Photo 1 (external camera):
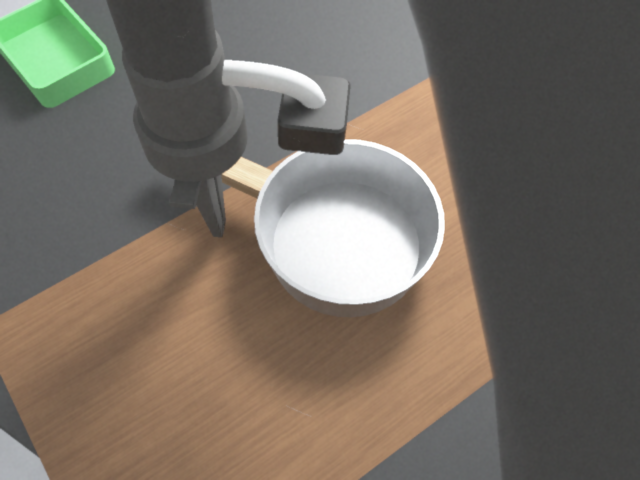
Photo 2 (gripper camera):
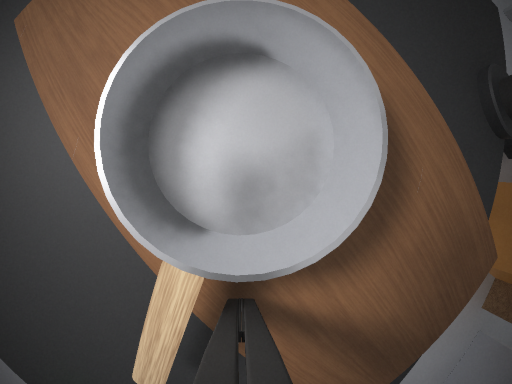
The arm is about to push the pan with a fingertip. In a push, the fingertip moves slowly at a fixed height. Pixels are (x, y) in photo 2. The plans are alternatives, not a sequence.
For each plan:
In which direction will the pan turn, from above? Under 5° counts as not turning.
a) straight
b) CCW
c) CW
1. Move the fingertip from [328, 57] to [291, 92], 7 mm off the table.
a
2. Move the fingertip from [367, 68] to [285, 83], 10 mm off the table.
b
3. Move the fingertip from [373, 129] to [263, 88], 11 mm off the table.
b
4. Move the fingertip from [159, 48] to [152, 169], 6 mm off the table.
b
